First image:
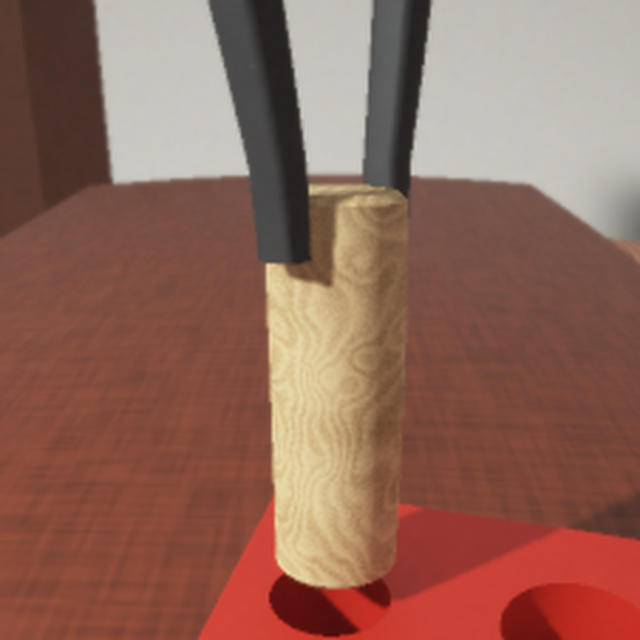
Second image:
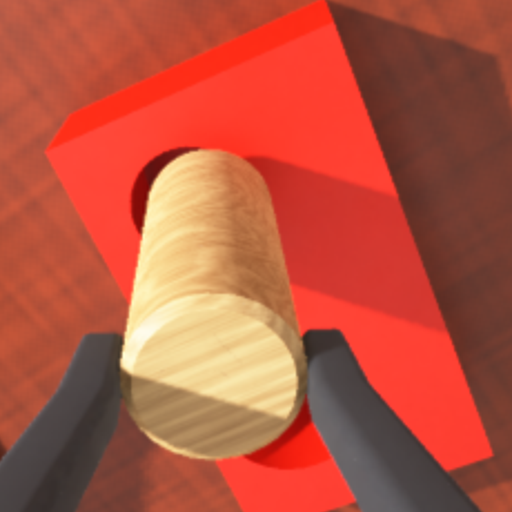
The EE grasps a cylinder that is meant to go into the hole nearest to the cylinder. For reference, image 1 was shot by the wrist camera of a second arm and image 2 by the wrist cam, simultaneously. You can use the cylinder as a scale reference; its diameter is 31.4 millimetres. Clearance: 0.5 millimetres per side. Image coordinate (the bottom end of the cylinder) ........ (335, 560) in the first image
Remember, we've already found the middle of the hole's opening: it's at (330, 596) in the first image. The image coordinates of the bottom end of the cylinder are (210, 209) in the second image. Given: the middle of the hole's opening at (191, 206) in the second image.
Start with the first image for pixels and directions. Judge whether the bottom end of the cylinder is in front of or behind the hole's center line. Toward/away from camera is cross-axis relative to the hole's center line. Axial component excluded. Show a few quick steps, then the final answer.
The first image: leading end at (335, 560), hole at (330, 596)
The second image: leading end at (210, 209), hole at (191, 206)
Let g be the gap along the axis, d the offset away from the first image's camera, and s the offset to the right in the first image
s ≈ 1.3 mm
In the first image it looks 9.5 mm out along the axis: 0.79 g + 0.62 d = 9.5
In the second image it looks -0.4 mm out along the axis: 0.35 g - 0.68 d + 0.65 s = -0.4
Solving: g = 7.5 mm, d = 5.7 mm
Answer: behind
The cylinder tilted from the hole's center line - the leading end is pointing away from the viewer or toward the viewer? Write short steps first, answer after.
If it were straight, the cylinder would be seen about 54° from end-on
It's seen about 58° from end-on
Its rear end leans 58 - 54 = 4° away from the viewer, so its leading end points toward the viewer
Answer: toward
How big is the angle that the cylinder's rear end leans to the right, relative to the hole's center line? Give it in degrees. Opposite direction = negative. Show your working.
Leading end at (335, 560)
50 mm back along its center line: (337, 379)
If it were straight, that would be at (338, 384)
The difference has a component of 1.2 px to the left
At about 4.31 px/mm, that's 1.2 / 4.31 = 0.3 mm
Its rear end leans asin(0.3 / 50) = 0° that way
Answer: 0
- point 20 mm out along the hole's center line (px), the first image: (331, 533)
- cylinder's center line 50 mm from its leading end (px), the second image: (211, 283)
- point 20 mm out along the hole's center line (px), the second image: (186, 235)
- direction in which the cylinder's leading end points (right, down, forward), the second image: [-0.04, -0.47, 0.88]
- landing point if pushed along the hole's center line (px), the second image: (211, 199)
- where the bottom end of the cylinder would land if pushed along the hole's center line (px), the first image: (335, 583)
